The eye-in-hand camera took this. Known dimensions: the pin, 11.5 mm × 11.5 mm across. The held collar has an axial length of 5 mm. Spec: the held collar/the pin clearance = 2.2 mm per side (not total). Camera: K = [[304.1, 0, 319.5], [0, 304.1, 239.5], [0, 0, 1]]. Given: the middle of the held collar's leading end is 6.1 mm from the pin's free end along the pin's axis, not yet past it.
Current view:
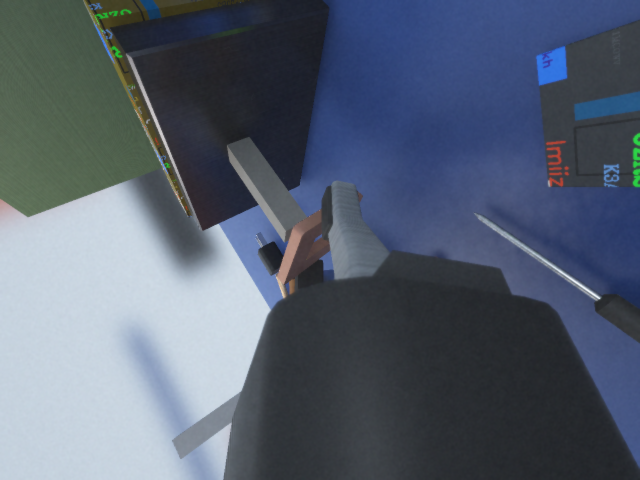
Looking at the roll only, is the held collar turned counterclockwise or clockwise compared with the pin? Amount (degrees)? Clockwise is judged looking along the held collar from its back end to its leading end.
clockwise, 13 degrees

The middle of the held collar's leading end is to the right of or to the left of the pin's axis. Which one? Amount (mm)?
right, 6.0 mm

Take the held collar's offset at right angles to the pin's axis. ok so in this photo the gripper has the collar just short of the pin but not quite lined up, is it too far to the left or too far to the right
too far to the right

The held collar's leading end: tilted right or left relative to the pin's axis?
left
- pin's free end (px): (296, 231)
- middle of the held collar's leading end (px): (315, 233)
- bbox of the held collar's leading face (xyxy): [276, 187, 356, 278]
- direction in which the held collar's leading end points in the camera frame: [-0.70, -0.66, 0.27]
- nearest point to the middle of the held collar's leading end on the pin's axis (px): (303, 242)
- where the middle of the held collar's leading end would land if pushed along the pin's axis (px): (307, 223)
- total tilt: 11 degrees
